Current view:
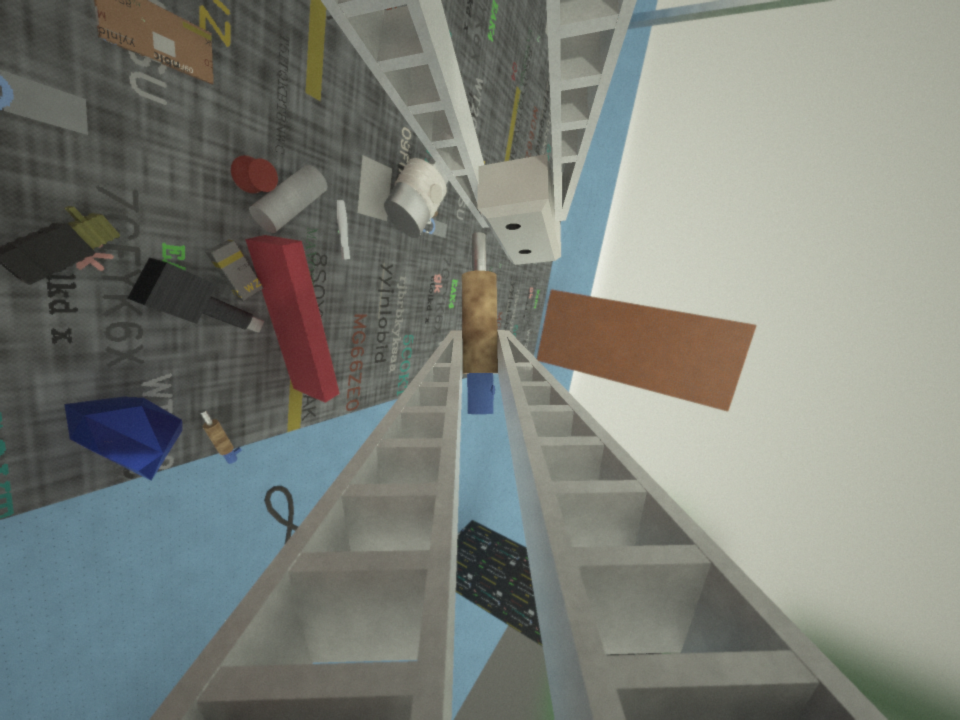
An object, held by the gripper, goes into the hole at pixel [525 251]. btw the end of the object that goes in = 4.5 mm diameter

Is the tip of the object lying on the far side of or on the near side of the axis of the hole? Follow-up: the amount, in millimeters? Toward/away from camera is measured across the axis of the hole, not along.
near side, 22.8 mm
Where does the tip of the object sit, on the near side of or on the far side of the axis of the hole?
near side
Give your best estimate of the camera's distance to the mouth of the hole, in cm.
15.4 cm
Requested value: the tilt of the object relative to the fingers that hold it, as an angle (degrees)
63°
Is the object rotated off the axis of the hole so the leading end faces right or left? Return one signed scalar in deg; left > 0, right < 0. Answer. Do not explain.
0
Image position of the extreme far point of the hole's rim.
(524, 254)
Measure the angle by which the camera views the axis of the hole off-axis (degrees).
70°
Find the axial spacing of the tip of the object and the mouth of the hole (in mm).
2.1 mm
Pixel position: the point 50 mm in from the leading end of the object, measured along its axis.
(480, 386)
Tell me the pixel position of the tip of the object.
(478, 234)
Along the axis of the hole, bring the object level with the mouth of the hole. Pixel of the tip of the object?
(478, 228)
